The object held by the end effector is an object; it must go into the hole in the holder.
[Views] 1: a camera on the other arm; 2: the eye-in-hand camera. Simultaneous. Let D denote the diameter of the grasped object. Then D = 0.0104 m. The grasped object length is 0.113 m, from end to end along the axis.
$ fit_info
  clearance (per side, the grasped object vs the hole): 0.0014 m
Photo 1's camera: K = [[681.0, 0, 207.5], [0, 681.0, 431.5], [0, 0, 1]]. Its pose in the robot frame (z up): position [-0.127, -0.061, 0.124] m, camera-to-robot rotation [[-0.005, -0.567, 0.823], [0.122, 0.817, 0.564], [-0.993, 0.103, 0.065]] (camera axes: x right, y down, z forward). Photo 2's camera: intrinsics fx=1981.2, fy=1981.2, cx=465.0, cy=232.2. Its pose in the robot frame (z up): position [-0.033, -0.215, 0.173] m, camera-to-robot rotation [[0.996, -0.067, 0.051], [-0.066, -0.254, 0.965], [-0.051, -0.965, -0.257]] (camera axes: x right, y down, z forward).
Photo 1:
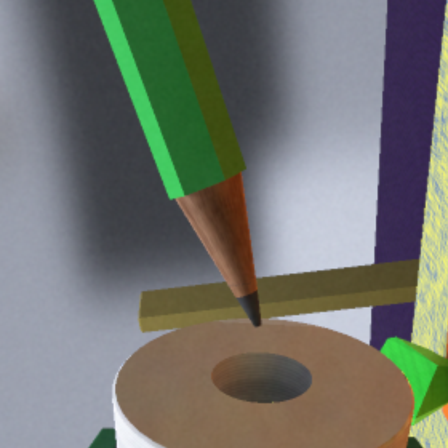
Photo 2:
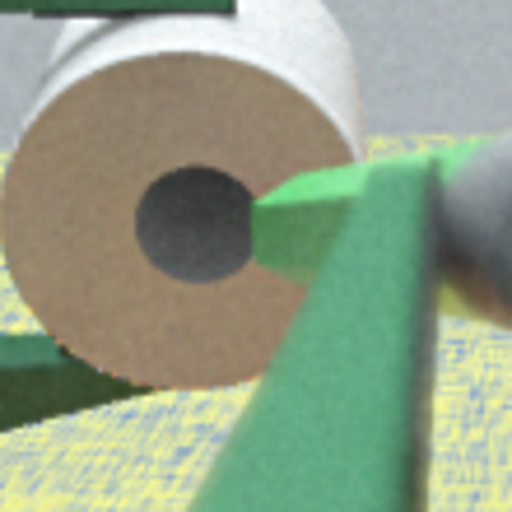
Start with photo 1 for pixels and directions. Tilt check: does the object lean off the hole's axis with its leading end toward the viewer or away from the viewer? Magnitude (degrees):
toward, 9°
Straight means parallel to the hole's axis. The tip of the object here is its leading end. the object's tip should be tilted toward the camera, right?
no
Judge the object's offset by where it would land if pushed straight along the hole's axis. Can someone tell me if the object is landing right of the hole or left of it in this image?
It's landing left of it.
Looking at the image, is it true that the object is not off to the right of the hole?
Yes
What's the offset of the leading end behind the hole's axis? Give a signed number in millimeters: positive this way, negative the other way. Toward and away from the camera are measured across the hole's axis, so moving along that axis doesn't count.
7.8
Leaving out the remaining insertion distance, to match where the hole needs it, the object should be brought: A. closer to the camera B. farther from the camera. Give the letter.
A
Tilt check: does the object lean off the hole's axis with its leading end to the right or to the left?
right
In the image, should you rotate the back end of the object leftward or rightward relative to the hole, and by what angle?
Rightward, 22°
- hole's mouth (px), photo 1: (261, 376)
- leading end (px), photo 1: (258, 325)
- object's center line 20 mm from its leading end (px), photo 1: (206, 180)
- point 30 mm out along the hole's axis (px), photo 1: (275, 128)
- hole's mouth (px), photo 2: (198, 225)
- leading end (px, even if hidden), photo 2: (273, 232)
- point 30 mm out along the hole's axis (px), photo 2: (180, 349)
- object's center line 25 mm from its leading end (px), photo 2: (309, 232)
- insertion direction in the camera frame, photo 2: [-0.07, -0.37, 0.93]
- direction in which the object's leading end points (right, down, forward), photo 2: [-0.22, 0.00, 0.97]
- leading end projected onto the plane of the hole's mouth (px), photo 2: (274, 219)
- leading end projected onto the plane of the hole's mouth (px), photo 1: (257, 348)
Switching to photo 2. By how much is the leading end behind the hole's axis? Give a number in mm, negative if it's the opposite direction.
-1.4
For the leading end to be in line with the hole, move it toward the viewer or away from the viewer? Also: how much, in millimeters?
away, 1.4 mm
